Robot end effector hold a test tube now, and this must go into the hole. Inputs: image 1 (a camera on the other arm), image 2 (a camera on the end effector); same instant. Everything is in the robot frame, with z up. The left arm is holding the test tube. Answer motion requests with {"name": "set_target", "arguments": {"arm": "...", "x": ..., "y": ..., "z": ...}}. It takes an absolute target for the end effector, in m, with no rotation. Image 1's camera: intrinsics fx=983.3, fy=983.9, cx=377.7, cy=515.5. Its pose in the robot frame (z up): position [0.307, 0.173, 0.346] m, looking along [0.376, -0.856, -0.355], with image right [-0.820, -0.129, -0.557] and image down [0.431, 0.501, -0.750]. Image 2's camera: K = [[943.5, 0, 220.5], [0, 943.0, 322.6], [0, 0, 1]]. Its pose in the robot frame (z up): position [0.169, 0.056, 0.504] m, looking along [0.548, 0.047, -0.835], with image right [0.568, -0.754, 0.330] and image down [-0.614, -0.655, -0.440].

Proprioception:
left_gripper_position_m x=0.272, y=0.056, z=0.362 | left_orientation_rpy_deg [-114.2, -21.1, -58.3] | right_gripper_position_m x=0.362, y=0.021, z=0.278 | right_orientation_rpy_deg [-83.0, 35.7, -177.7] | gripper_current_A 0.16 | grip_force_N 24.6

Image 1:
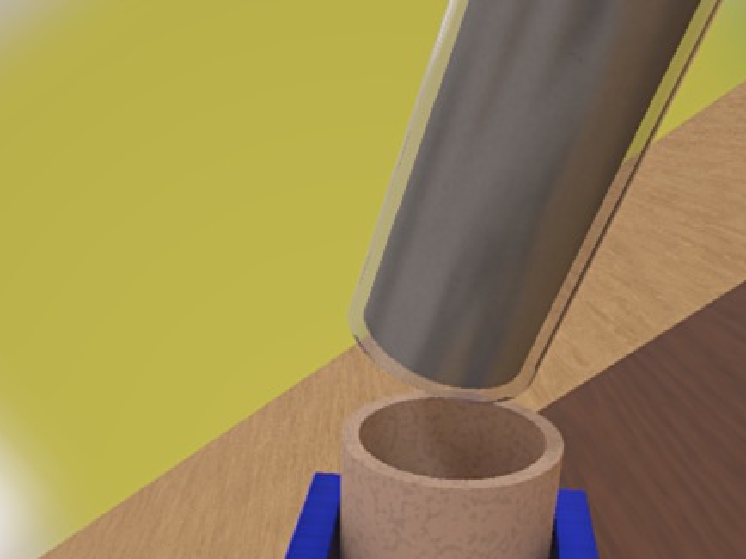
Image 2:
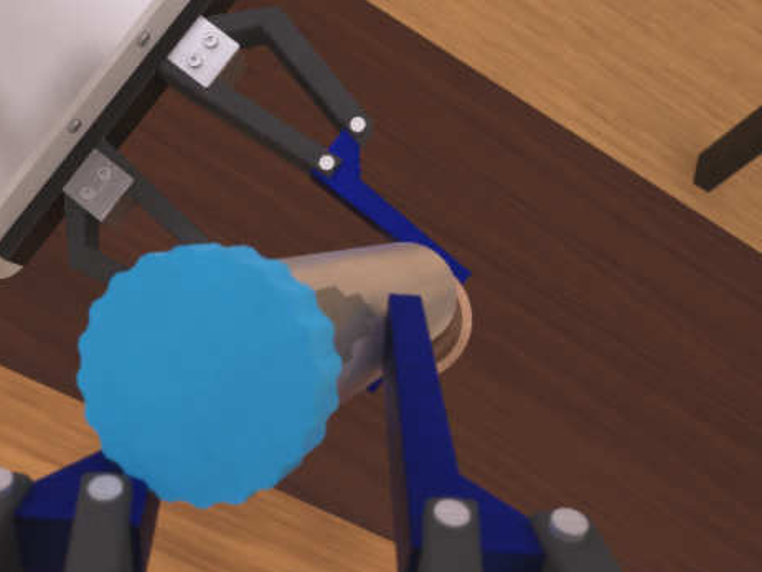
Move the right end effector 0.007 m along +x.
{"name": "set_target", "arguments": {"arm": "right", "x": 0.369, "y": 0.021, "z": 0.278}}
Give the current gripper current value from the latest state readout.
0.16 A
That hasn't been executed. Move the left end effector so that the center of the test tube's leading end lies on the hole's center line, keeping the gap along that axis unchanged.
{"name": "set_target", "arguments": {"arm": "left", "x": 0.270, "y": 0.049, "z": 0.361}}
